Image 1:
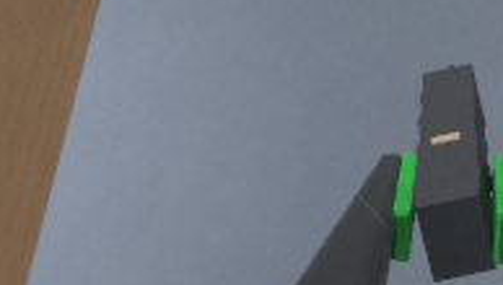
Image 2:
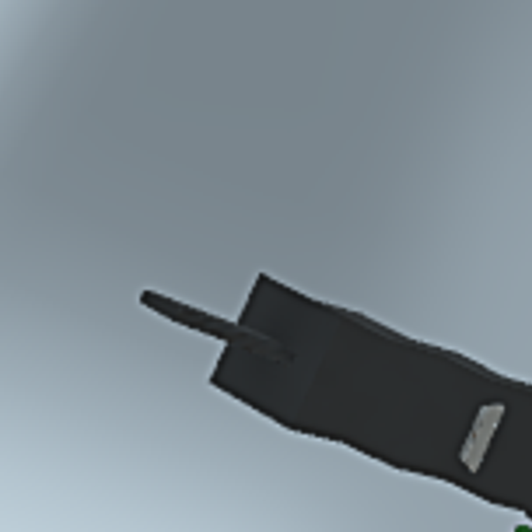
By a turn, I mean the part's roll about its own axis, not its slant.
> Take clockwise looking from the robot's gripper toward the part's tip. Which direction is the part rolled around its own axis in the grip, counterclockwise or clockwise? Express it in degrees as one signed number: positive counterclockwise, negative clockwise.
14.8
